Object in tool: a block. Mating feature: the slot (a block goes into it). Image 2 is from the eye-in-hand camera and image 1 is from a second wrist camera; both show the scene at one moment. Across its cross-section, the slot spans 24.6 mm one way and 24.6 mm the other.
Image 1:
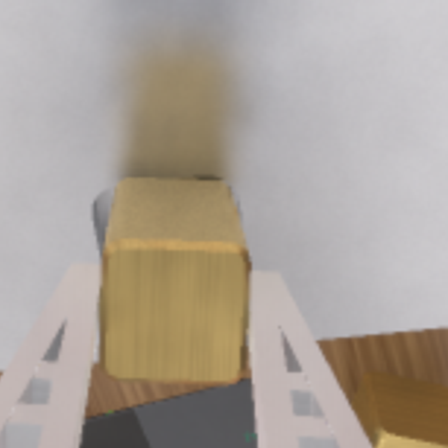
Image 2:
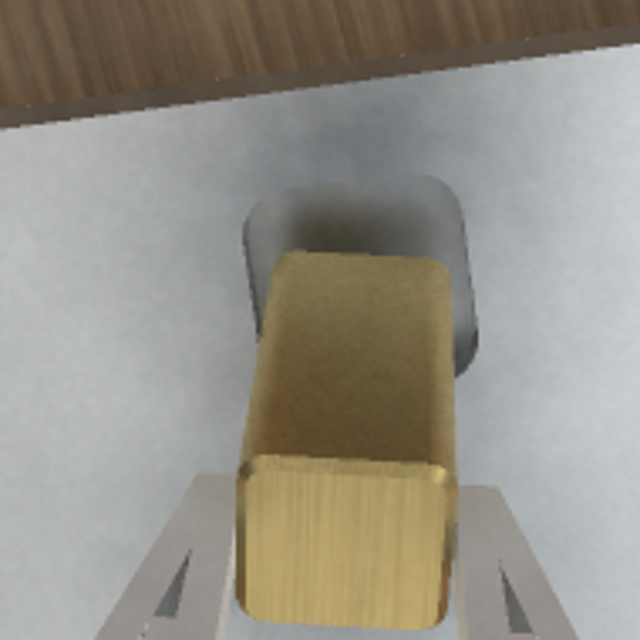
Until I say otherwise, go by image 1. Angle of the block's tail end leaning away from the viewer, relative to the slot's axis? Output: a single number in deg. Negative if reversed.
-17
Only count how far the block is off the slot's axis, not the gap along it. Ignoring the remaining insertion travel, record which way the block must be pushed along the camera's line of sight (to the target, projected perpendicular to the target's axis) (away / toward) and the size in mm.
Away, 3.5 mm
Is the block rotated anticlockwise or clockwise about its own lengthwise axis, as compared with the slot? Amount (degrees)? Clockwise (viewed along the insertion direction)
Clockwise, 10°
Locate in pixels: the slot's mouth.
(171, 243)
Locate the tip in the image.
(171, 234)
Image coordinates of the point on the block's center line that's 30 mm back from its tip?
(173, 298)
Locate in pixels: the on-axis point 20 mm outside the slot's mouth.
(168, 317)
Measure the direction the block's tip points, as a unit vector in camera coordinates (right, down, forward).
[-0.01, -0.11, 0.99]
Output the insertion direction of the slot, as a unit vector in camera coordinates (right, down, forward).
[0.02, -0.39, 0.92]
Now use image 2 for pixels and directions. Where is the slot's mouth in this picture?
(361, 288)
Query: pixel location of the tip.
(359, 325)
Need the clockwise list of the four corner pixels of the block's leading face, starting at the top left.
(281, 253), (443, 261), (433, 394), (279, 386)
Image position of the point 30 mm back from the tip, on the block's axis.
(346, 506)
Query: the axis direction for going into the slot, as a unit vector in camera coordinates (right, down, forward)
[0.02, -0.19, 0.98]
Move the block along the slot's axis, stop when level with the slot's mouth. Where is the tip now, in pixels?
(359, 318)
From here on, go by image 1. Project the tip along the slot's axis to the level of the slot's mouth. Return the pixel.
(172, 225)
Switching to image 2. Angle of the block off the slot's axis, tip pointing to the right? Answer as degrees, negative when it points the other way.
1
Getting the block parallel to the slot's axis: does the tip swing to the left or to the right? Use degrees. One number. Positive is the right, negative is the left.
-1
